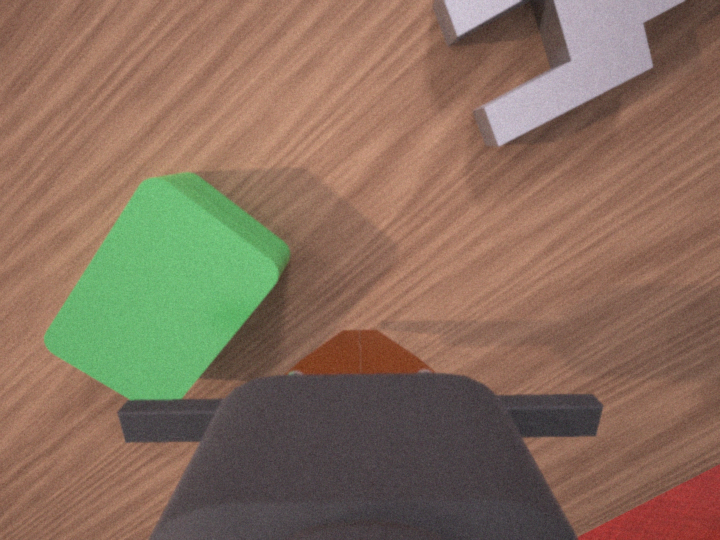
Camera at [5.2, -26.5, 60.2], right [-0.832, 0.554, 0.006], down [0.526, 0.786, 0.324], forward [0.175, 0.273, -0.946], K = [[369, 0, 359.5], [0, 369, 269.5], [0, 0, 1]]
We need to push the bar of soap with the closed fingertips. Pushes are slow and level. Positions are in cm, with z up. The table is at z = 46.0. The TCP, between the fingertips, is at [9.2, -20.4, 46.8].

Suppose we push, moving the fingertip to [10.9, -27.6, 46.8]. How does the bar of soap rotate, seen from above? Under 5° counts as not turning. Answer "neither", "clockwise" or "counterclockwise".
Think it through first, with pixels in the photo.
The push goes from [359, 333] to [208, 210].
In the photo, it goes mostly left.
The center of mass is at [173, 296]. Projected to the push's height, it's at [178, 292].
The push's line passes above the center of mass.
Pushing left, above the center of mass, turns it counterclockwise.
Answer: counterclockwise
